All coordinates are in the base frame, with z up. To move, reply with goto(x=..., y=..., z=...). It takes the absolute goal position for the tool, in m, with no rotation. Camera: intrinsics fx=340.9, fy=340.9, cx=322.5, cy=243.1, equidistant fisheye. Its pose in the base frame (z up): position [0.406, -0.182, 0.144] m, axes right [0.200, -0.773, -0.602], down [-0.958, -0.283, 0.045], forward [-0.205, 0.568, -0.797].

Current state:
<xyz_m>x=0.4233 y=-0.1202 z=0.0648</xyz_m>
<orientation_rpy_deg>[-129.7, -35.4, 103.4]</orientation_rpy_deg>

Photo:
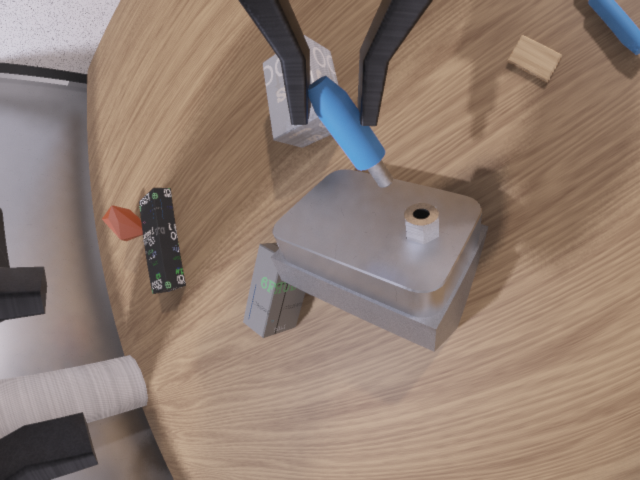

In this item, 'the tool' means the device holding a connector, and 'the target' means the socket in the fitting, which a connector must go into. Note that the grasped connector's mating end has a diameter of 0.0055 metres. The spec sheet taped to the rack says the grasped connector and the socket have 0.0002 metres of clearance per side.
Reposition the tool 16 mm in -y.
goto(x=0.4233, y=-0.1362, z=0.0648)
